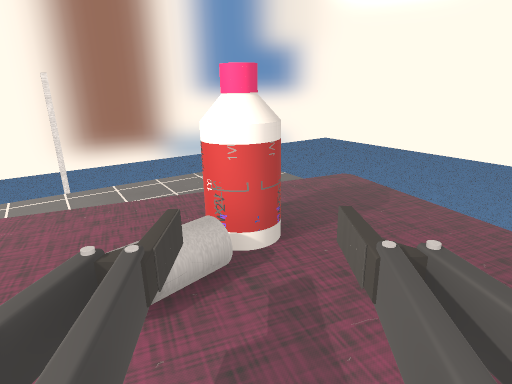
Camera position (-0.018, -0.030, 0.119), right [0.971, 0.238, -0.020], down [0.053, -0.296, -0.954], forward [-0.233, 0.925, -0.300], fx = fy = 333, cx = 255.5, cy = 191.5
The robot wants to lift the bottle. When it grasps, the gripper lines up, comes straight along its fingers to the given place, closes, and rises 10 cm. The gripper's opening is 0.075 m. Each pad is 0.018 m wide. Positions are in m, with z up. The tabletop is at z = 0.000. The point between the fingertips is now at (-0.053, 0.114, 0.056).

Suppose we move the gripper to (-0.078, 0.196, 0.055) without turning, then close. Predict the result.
A finger catches its edge, and pushes it aside.

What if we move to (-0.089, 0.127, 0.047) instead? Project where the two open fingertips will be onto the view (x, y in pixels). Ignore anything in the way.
(134, 227) and (269, 224)

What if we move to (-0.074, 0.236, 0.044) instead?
(223, 180) and (312, 179)
